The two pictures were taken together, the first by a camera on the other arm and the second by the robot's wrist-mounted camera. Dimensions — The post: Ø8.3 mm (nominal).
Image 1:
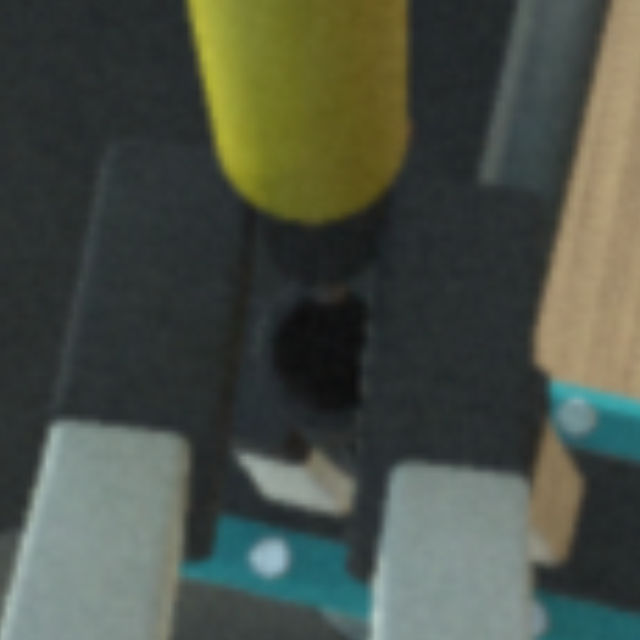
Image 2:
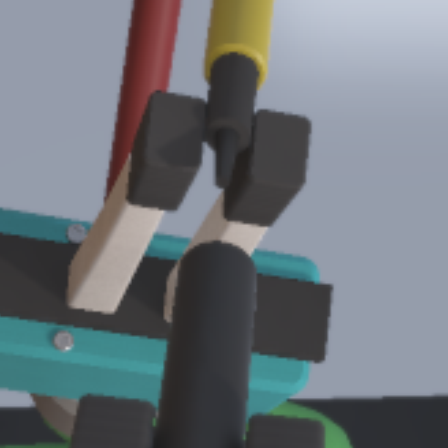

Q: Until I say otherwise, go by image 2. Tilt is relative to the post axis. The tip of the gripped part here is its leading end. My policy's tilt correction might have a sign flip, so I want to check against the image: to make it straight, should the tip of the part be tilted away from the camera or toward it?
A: The tip should be tilted toward the camera.
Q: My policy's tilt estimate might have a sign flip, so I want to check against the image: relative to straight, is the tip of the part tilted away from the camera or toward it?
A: The tip is tilted away from the camera.
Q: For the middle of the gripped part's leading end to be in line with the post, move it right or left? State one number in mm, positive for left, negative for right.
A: 1.0
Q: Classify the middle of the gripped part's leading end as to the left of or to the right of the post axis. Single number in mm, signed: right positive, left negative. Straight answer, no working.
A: 1.0
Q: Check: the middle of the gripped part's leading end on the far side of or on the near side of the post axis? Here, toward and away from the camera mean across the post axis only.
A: Near side
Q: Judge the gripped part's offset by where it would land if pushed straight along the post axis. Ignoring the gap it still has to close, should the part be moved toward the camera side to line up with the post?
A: No
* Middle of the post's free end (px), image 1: [328, 285]
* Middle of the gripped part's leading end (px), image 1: [332, 352]
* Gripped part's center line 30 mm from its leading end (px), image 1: [359, 394]
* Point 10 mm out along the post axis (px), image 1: [333, 332]
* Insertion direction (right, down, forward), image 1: [-0.01, -0.24, -0.97]
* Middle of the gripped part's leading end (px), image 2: [217, 273]
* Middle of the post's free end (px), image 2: [221, 182]
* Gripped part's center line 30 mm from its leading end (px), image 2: [203, 404]
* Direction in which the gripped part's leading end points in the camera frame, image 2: [0.07, -0.72, 0.69]
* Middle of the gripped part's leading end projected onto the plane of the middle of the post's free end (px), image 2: [229, 172]
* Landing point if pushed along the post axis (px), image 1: [322, 253]
